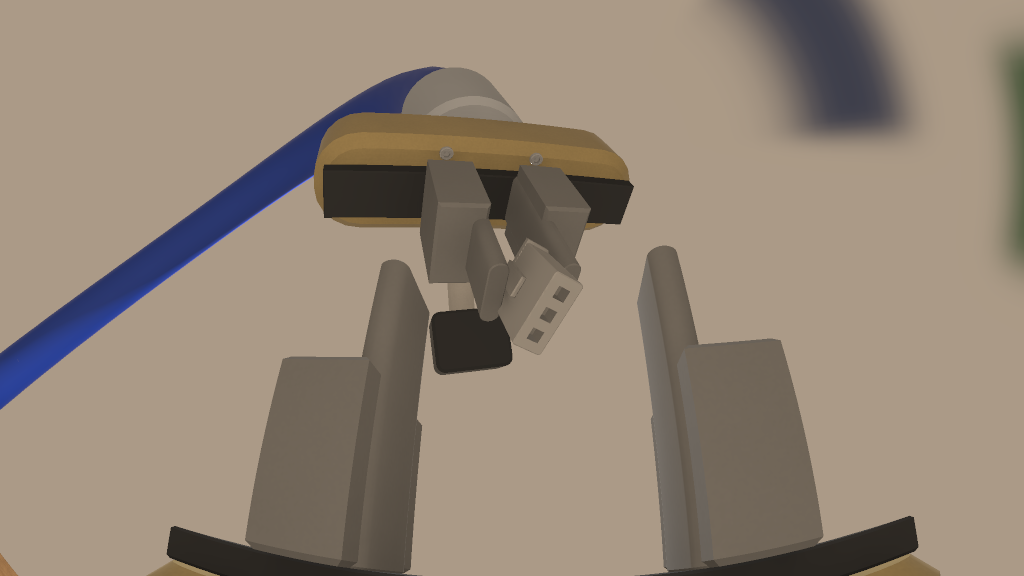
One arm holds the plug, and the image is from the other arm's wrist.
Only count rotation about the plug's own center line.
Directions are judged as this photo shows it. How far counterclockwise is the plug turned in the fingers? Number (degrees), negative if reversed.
-26.0
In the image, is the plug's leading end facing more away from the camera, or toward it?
Toward
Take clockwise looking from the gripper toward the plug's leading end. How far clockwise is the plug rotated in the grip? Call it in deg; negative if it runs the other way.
-26.0
